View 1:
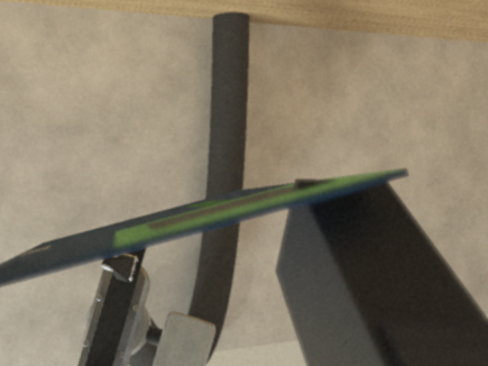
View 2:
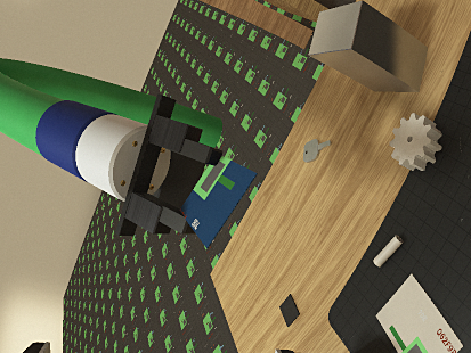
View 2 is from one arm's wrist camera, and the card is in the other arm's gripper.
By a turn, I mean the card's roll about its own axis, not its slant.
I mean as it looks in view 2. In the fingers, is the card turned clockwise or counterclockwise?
Clockwise
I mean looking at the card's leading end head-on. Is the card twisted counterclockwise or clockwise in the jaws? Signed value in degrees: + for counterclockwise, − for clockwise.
-16
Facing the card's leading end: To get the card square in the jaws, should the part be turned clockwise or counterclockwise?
Counterclockwise
